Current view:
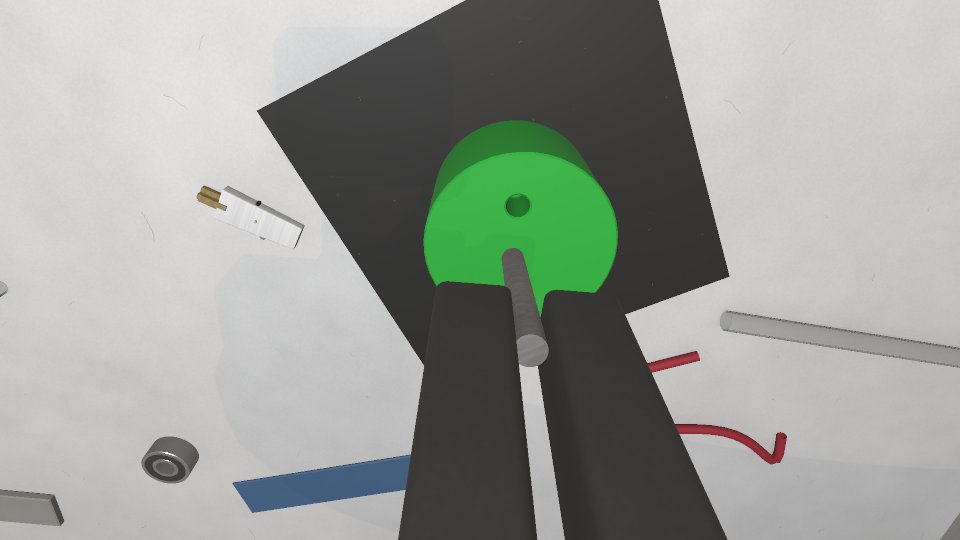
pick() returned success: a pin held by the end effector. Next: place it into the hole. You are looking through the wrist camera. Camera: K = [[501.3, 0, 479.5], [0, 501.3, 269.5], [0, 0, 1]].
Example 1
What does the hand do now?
Swing the pin's rear end 11° away from the viewer, pivoting on its tip. Move the pin 3.4 mm to the right and 8.9 mm toward the viewer. Then push it straight in.

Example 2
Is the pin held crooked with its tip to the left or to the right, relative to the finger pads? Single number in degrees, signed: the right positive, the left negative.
1
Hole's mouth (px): [518, 206]
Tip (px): [512, 258]
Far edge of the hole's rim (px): [519, 217]
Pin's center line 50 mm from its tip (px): [529, 346]
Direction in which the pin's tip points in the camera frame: [0.01, -0.31, 0.95]

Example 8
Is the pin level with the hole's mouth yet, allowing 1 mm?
No
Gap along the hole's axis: 12.3 mm
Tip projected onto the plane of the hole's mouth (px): [510, 238]
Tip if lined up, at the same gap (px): [521, 225]
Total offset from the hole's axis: 9.5 mm
